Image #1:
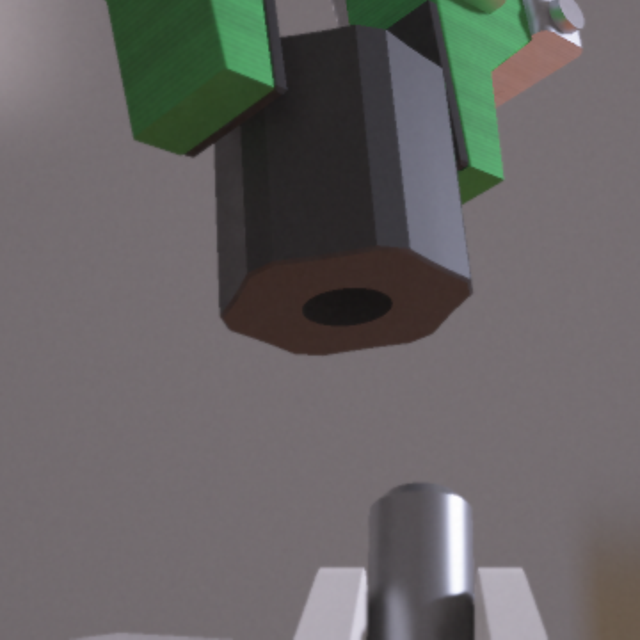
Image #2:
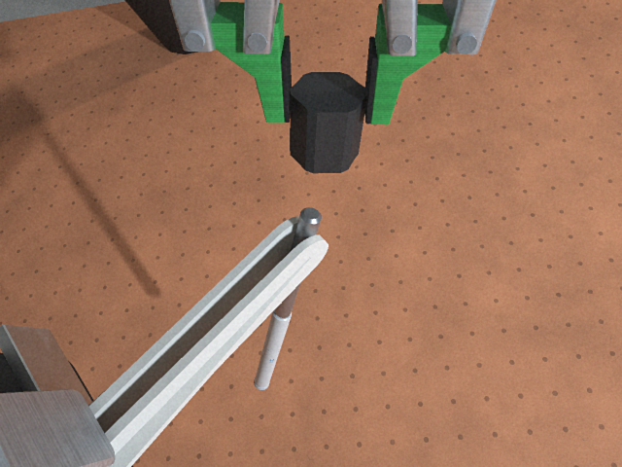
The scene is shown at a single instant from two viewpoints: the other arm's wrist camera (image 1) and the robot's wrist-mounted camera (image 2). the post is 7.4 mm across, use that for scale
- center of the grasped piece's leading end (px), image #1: (347, 307)
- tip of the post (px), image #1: (420, 497)
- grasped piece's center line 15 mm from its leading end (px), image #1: (334, 156)
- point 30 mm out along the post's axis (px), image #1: (420, 168)
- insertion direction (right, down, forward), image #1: [0.00, 0.81, -0.58]
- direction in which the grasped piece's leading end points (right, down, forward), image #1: [0.10, 0.87, -0.48]
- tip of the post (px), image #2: (311, 213)
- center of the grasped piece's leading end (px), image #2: (324, 152)
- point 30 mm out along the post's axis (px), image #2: (332, 143)
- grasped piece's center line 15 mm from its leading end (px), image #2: (327, 111)
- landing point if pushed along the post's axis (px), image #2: (311, 195)
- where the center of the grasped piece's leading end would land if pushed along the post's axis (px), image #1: (339, 526)

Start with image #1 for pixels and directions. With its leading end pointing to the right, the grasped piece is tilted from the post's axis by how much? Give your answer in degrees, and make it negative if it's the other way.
6

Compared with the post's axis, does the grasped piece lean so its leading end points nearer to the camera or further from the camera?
further

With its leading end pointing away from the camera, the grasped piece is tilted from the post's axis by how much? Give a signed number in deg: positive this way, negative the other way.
7

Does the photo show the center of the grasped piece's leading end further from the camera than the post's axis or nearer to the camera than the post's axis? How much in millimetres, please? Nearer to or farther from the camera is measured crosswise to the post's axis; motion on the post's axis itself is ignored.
5.9 mm further

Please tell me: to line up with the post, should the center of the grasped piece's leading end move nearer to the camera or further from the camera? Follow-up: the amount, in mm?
5.9 mm nearer
